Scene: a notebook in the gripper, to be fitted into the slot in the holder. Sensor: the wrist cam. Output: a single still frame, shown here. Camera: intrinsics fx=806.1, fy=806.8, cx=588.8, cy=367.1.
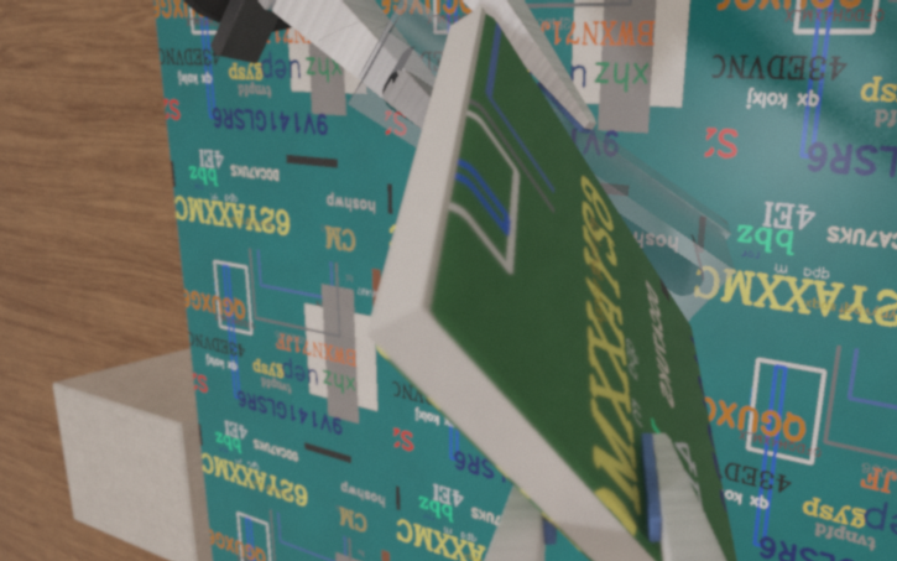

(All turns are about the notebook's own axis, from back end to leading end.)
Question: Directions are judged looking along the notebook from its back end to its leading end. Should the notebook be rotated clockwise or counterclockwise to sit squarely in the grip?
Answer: clockwise
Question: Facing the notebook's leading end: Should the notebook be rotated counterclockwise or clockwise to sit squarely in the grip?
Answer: counterclockwise
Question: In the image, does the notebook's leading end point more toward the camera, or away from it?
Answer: away
